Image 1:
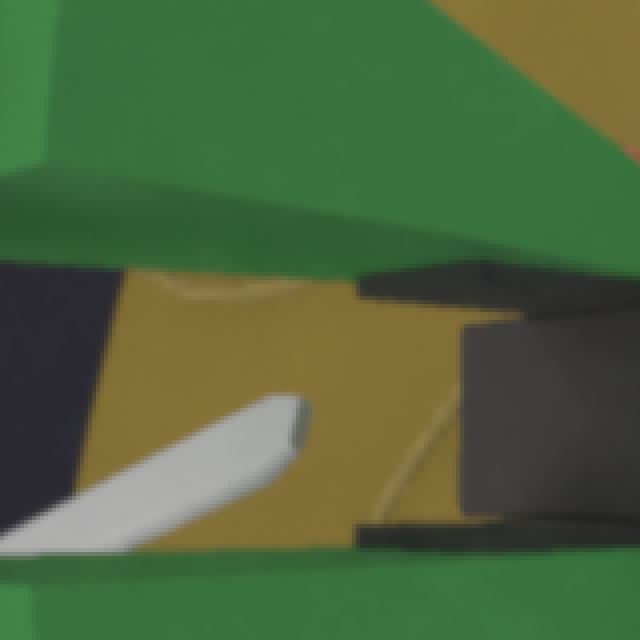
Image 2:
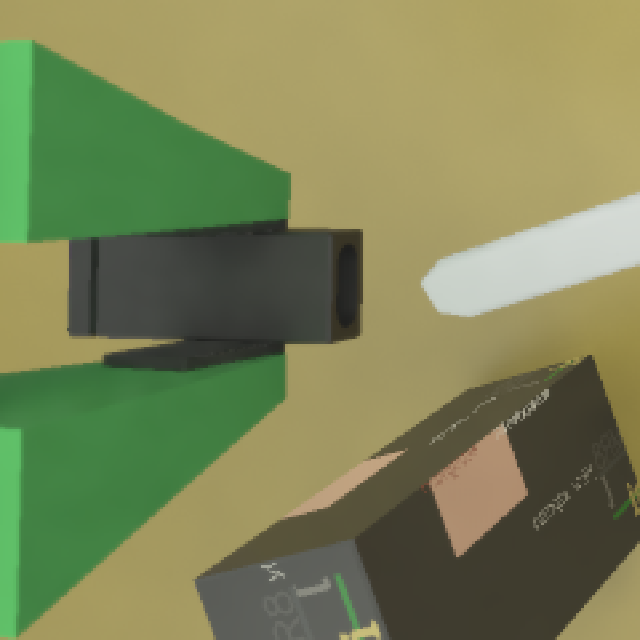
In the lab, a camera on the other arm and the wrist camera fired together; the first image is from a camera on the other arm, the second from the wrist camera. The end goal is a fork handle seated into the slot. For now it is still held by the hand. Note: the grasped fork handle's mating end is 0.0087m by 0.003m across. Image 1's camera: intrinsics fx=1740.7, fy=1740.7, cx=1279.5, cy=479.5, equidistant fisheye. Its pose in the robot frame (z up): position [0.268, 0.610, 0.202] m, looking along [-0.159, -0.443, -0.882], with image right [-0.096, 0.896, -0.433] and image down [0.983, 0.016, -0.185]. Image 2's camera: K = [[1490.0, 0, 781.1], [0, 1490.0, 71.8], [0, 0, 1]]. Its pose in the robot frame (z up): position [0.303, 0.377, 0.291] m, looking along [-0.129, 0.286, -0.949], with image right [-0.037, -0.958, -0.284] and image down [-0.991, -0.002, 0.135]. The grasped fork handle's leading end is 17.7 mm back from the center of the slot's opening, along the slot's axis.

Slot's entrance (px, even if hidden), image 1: (505, 421)
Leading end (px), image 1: (301, 424)
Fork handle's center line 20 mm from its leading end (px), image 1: (167, 490)
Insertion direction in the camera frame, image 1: [0.86, 0.00, -0.52]
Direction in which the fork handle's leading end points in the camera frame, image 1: [0.93, -0.28, -0.24]
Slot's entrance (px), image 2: (347, 285)
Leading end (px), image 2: (433, 295)
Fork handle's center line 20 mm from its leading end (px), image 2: (552, 256)
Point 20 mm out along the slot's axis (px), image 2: (480, 288)
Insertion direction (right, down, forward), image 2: [-0.98, 0.01, 0.20]
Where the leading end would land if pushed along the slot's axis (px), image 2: (310, 292)
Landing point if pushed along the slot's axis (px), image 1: (400, 419)

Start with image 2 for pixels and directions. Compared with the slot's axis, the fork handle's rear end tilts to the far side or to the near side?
Near side

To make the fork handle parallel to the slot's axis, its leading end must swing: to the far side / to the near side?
Near side

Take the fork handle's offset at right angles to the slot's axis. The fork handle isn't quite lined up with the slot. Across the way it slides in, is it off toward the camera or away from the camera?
toward

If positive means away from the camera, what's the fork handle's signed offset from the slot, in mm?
-10.1 mm

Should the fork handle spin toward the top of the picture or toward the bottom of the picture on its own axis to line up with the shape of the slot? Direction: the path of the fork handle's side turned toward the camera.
Up

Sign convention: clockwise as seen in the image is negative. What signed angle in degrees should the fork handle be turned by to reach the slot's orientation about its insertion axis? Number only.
-27

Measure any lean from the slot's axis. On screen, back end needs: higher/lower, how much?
Lower, 15°

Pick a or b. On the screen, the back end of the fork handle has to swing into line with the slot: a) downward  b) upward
a

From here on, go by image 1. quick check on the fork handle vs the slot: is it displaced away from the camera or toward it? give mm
toward the camera, 10.1 mm
